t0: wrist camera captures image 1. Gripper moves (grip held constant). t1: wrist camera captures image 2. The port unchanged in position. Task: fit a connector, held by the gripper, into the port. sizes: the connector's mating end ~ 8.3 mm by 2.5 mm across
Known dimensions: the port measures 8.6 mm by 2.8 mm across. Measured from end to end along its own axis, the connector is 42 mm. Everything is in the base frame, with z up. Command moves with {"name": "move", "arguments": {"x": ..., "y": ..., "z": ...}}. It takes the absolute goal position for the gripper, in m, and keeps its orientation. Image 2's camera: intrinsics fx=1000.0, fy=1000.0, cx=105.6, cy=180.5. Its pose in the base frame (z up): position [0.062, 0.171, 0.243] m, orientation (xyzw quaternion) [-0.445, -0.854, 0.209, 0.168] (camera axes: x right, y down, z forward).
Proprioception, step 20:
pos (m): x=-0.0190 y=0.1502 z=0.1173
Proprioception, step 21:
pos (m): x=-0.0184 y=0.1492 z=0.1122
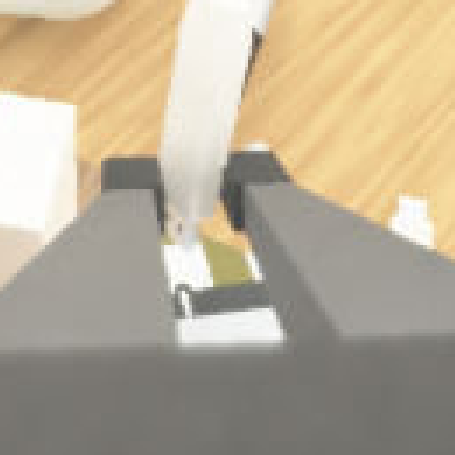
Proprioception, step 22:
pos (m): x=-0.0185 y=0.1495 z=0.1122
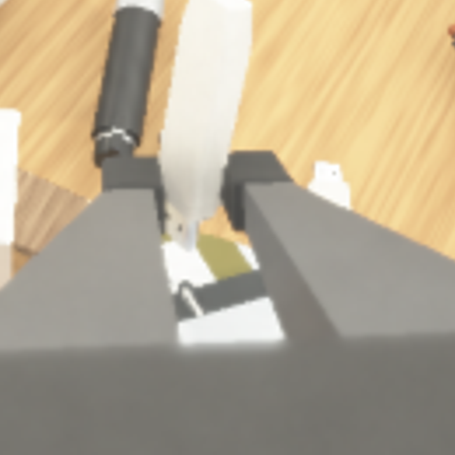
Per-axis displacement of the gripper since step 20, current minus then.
x=0.0005 y=-0.0007 z=-0.0051

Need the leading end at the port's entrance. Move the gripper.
{"name": "move", "arguments": {"x": -0.0135, "y": 0.1565, "z": 0.1067}}
